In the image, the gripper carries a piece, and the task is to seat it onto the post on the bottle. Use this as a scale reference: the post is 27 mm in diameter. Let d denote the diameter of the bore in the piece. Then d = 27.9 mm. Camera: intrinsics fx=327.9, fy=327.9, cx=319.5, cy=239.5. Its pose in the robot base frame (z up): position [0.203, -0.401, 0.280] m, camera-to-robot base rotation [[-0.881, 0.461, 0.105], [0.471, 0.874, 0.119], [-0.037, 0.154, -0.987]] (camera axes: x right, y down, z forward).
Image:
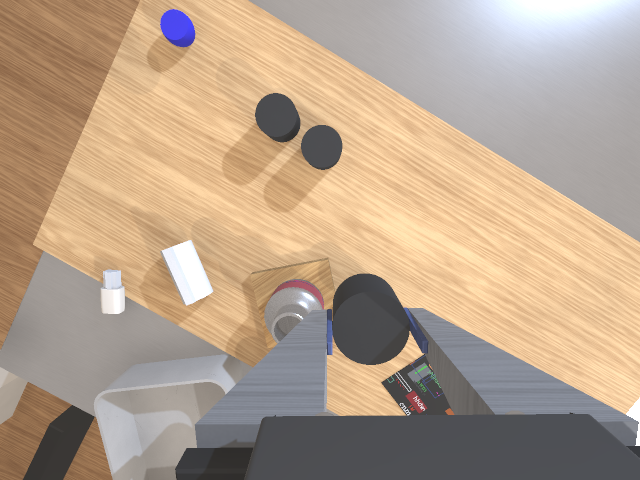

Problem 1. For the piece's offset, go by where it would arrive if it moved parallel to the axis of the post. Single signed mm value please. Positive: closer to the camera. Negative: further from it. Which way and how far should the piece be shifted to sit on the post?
-48

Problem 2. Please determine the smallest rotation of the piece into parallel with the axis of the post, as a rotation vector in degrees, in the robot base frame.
[-1, 0, 0]

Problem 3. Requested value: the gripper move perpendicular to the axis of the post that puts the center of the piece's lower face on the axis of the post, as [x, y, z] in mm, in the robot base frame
[61.3, 17.5, 0.0]

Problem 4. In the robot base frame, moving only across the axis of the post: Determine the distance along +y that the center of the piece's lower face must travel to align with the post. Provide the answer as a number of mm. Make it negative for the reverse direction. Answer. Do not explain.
18
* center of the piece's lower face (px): (364, 303)
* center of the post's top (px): (289, 330)
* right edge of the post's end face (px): (307, 332)
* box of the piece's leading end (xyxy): [332, 273, 396, 333]
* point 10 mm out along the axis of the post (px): (287, 337)
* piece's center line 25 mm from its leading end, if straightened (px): (370, 325)
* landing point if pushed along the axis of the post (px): (355, 270)
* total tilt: 1 deg
